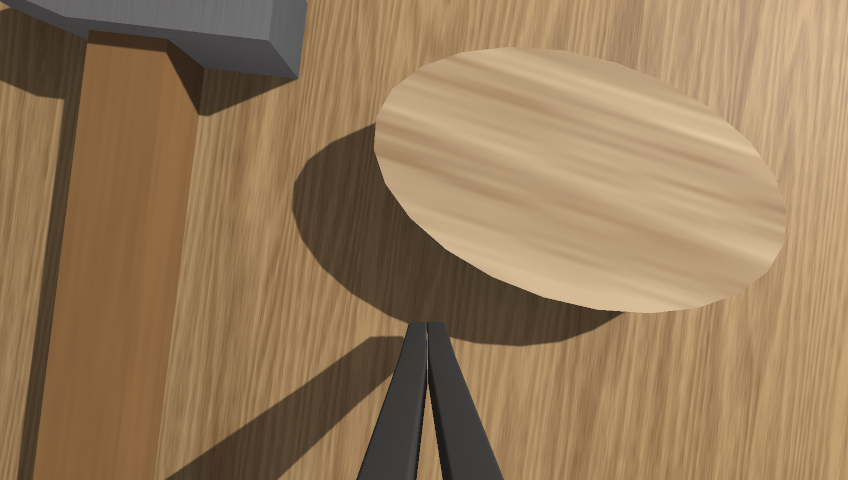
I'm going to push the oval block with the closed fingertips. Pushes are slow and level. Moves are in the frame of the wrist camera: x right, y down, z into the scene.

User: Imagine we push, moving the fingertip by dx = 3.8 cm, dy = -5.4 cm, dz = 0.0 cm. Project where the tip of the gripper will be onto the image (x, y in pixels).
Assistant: (541, 171)

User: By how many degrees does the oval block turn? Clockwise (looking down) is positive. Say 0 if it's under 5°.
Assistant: 13
